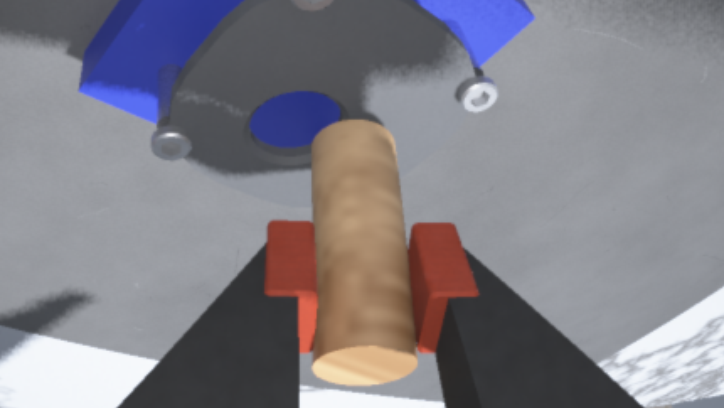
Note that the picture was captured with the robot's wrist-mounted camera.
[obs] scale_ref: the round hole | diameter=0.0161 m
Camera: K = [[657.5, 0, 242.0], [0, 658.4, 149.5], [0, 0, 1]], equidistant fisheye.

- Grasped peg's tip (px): [353, 148]
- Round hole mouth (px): [297, 130]
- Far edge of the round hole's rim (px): [304, 159]
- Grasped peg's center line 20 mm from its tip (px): [359, 246]
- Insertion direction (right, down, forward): [-0.08, -0.75, 0.66]
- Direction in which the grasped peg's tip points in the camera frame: [0.05, -0.75, 0.65]
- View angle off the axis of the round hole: 48 degrees
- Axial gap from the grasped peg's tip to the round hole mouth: 2 mm
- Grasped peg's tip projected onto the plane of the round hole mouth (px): [350, 138]
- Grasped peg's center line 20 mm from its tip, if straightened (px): [376, 245]
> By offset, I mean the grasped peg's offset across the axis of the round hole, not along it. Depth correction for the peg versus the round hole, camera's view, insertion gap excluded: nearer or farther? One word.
nearer
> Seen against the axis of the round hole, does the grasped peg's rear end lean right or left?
Left
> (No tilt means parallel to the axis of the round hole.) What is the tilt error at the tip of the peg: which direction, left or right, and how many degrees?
Right, 8°
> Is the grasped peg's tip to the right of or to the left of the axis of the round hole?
Right
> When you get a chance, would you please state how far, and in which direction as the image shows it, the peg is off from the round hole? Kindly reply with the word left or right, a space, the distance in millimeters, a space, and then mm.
right 9 mm
